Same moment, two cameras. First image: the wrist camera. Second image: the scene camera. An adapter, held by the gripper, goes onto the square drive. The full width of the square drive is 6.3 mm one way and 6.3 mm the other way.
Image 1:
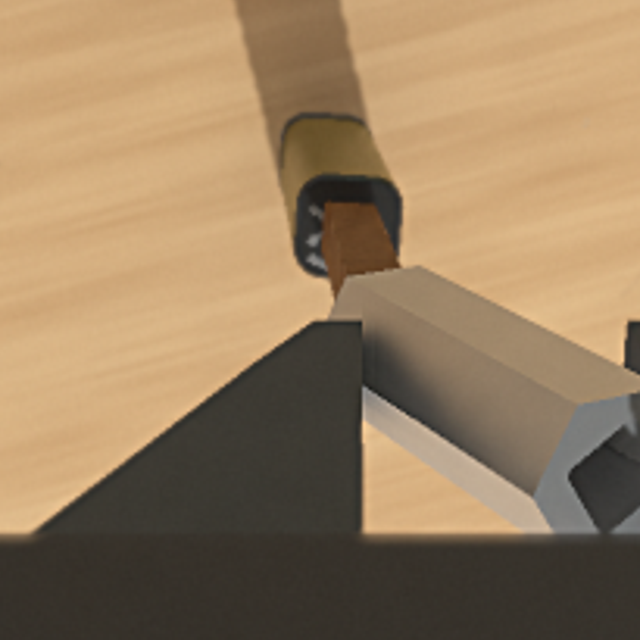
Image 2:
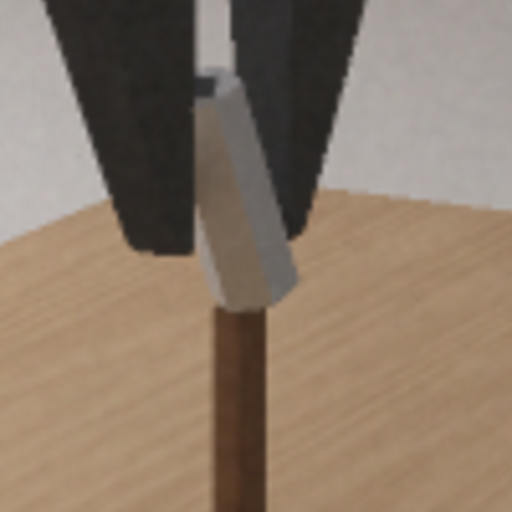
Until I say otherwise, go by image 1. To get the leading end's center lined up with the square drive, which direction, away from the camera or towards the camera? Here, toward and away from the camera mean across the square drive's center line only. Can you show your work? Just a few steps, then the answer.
Image 1: leading end at x=383, y=337, square drive at x=390, y=352
Image 2: leading end at x=256, y=290, square drive at x=240, y=307
Let g be the gap along the axis, d the offset away from image 1's camera, and s the offset to the right in image 1
s ≈ -0.2 mm
In image 1 it looks -1.5 mm out along the axis: 0.3 g + 0.95 d = -1.5
In image 2 it looks 2.8 mm out along the axis: 0.97 g + 0.1 d - 0.24 s = 2.8
Solving: g = 3.1 mm, d = -2.6 mm
Answer: away

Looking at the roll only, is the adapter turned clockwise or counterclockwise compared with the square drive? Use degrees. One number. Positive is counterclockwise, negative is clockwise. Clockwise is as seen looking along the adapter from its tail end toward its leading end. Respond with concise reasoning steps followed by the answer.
Across its leading end, its midline runs from x=329, y=380 to x=435, y=295
Matched to the square drive, that would run from x=319, y=341 to x=443, y=333
So it's rolled about 36° counterclockwise
Answer: 36

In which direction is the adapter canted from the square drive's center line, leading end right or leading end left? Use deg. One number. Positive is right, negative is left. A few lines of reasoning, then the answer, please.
Leading end at x=383, y=337
30 mm back along its center line: x=561, y=444
If it were straight, that would be at x=420, y=449
The difference has a component of 137.9 px right
At about 13.29 px/mm, that's 137.9 / 13.29 = 10.4 mm
Its tail end leans asin(10.4 / 30) = 20° that way, so its leading end points left
Answer: -20

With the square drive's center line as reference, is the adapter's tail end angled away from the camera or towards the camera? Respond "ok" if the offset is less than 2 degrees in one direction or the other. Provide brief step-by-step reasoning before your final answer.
Leading end at x=383, y=337
30 mm back along its center line: x=561, y=444
If it were straight, that would be at x=420, y=449
The difference has a component of 50.1 px away from the camera
At about 12.36 px/mm, that's 50.1 / 12.36 = 4.1 mm
Its tail end leans asin(4.1 / 30) = 8° that way, so its leading end points towards the camera
Answer: away
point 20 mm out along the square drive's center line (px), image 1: x=413, y=422
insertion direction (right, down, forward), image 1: [-0.08, -0.31, 0.95]
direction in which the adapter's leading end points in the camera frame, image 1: [-0.44, -0.30, 0.85]
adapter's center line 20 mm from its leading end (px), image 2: x=224, y=184
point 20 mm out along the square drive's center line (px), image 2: x=241, y=186
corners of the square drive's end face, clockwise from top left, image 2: x=212, y=306, x=239, y=299, x=268, y=307, x=240, y=314
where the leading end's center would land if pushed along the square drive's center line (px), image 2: x=255, y=308
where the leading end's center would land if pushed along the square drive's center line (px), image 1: x=380, y=328
